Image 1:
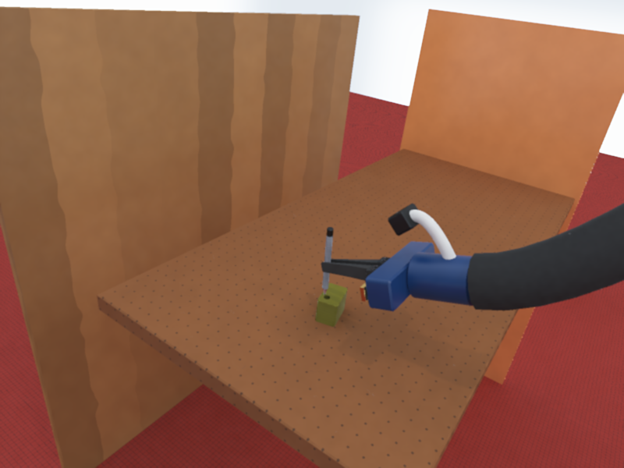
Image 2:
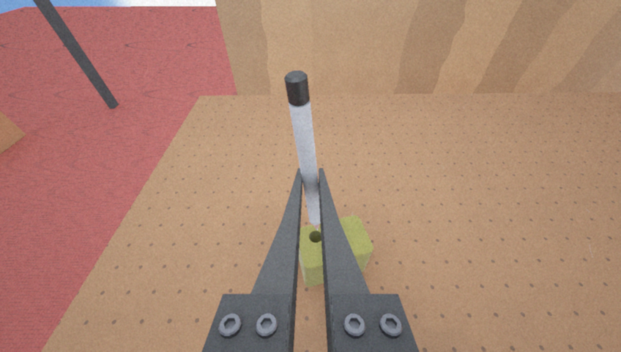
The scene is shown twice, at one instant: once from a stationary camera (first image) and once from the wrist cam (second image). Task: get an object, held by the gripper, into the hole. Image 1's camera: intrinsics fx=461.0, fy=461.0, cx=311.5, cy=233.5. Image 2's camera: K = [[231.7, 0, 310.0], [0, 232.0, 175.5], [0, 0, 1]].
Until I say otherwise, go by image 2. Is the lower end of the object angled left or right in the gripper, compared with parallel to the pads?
Right
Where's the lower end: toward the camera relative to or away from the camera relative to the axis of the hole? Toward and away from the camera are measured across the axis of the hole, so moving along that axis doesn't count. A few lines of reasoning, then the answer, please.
Image 2: lower end at [317, 229], hole at [315, 236]
Image 1: lower end at [324, 294], hole at [326, 297]
Let g be the gap along the axis, d the offset away from image 2's camera, and s the offset to the right in image 2
s ≈ 0.9 mm
In image 2 it looks 4.9 mm out along the axis: 0.47 g + 0.88 d = 4.9
In image 1 it looks 2.9 mm out along the axis: 0.81 g + 0.32 d + 0.5 s = 2.9
Solving: g = 1.0 mm, d = 5.0 mm
Final answer: Away
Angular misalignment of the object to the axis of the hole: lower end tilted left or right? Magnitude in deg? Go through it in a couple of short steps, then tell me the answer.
Lower end at [317, 229]
50 mm back along its center line: [310, 185]
If it were straight, that would be at [318, 184]
The difference has a component of 8.0 px left
At about 1.75 px/mm, that's 8.0 / 1.75 = 4.6 mm
Its tail end leans asin(4.6 / 50) = 5° that way, so its lower end points right
Final answer: Right, 5°
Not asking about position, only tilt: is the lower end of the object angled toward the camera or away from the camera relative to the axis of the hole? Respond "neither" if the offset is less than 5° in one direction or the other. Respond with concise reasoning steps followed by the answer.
Lower end at [317, 229]
50 mm back along its center line: [310, 185]
If it were straight, that would be at [318, 184]
The difference has a component of 0.6 px toward the camera
At about 1.33 px/mm, that's 0.6 / 1.33 = 0.5 mm
Its tail end leans asin(0.5 / 50) = 1° that way, so its lower end points away from the camera
Final answer: neither
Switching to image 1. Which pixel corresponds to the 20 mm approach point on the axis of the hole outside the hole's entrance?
[328, 285]
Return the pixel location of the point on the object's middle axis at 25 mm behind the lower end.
[325, 281]
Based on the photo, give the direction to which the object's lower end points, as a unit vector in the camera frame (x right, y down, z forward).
[-0.05, 0.84, 0.55]
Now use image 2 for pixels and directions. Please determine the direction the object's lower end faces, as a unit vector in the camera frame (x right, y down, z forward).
[0.09, 0.68, 0.73]
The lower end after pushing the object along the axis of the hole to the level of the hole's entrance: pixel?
[317, 230]
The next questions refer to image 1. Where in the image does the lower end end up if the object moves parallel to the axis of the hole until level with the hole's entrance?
[324, 295]
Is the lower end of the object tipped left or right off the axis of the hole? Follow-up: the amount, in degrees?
Right, 2°
